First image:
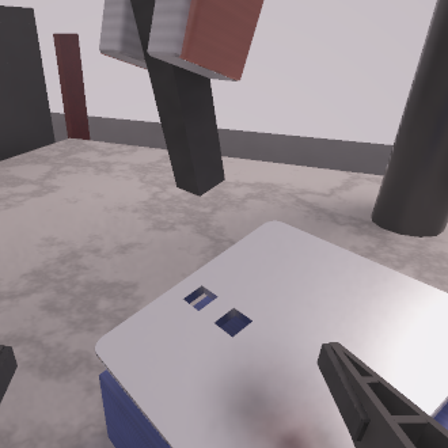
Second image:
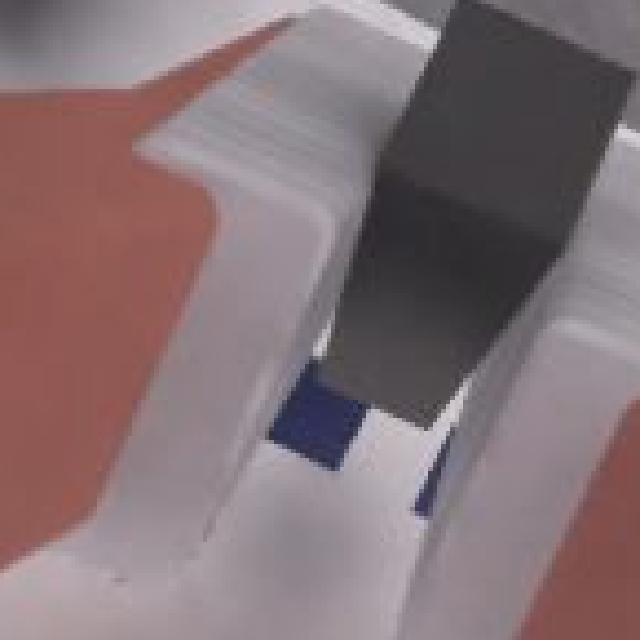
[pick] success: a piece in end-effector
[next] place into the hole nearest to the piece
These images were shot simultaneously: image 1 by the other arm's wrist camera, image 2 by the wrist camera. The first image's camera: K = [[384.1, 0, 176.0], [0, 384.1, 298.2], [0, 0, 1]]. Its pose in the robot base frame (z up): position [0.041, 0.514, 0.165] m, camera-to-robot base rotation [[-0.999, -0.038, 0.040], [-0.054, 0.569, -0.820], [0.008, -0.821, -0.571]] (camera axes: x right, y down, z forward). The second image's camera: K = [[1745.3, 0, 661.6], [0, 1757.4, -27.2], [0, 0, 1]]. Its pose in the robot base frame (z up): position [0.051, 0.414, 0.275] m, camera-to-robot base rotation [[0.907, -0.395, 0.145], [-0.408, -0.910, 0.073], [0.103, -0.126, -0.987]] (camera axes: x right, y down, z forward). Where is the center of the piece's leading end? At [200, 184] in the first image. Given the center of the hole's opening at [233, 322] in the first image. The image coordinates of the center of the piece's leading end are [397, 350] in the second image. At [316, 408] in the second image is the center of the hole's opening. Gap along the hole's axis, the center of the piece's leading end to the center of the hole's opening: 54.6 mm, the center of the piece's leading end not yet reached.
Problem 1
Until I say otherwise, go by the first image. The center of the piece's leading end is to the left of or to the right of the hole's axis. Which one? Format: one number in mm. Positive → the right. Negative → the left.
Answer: -1.8

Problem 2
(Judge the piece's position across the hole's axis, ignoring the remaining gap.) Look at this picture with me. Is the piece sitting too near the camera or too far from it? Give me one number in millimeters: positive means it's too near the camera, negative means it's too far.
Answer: -4.9 mm

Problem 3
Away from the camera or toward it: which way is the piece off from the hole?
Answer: away

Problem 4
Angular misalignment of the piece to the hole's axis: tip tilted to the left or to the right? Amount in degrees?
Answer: 0 degrees
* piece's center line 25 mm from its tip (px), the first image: [181, 89]
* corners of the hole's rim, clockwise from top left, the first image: [213, 322], [233, 307], [253, 321], [232, 337]
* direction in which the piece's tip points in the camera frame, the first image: [0.22, 0.69, 0.69]
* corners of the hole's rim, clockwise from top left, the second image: [297, 344], [380, 386], [336, 474], [250, 431]
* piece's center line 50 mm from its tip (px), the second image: [478, 186]
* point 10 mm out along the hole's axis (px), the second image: [321, 394]
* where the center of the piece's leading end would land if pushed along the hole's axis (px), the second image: [352, 440]
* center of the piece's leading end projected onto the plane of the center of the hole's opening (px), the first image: [226, 313]
